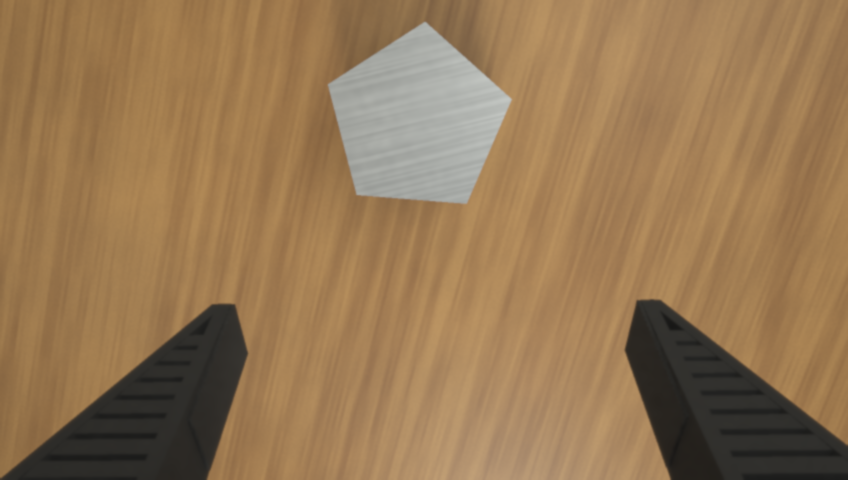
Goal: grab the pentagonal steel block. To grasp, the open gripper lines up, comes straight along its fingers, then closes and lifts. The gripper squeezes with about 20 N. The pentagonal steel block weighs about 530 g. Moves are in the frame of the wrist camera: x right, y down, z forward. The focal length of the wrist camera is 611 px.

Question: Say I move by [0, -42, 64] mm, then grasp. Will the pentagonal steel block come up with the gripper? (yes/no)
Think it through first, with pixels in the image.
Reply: Open fingertips: [305, 154] and [555, 150]
Their height above the table: 31 mm
Way in: clear.
The fingers overlap it by 15 mm from their tips.
Width at the pads: 42 mm
Once gripped, the pads press on it about 20° from head-on.
Weight: about 530 g
Center of mass: [419, 122]
The pads can hold that.
Answer: yes

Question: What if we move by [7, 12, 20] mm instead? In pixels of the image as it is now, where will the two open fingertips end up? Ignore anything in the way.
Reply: [298, 371] and [628, 369]

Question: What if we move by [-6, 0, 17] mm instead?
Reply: [236, 317] and [573, 314]

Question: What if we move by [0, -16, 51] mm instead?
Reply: [298, 243] and [566, 240]

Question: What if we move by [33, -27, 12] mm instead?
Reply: [418, 191] and [772, 186]

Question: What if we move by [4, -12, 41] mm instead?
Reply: [303, 258] and [590, 254]

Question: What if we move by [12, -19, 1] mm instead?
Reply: [305, 231] and [690, 226]

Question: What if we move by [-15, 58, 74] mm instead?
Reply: [266, 479] and [501, 478]
